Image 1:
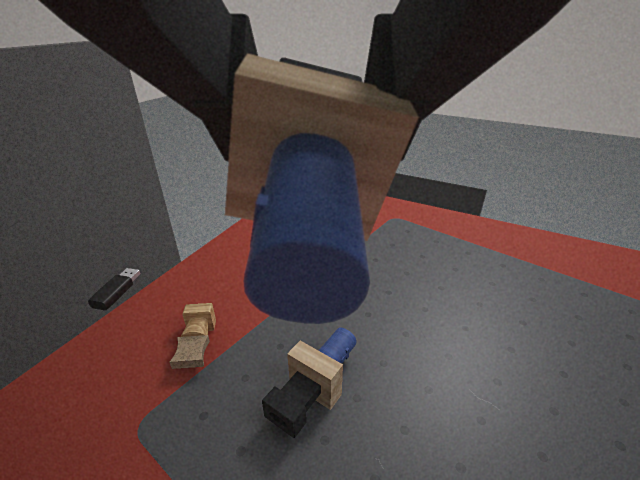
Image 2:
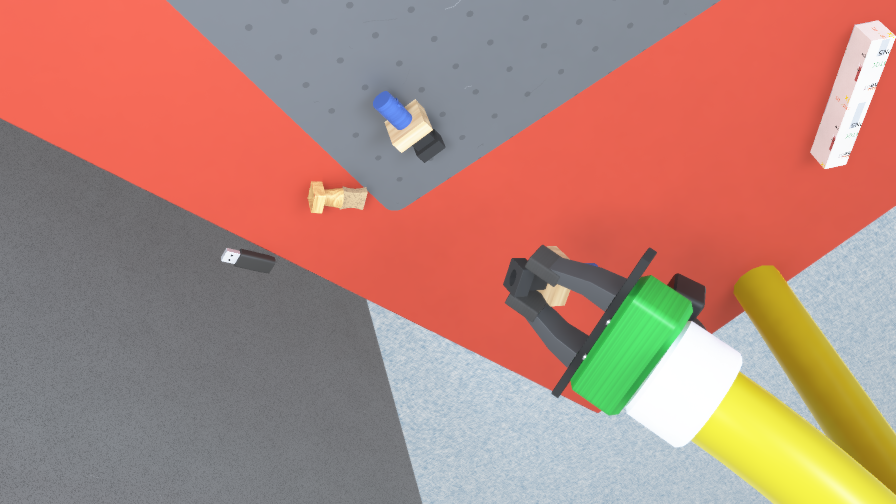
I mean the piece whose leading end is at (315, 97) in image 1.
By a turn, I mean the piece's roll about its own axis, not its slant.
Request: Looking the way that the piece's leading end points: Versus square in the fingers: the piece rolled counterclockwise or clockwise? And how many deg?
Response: 13° clockwise

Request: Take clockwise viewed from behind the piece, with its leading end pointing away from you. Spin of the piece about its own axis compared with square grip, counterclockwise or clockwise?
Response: clockwise

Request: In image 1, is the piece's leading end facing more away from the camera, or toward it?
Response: away
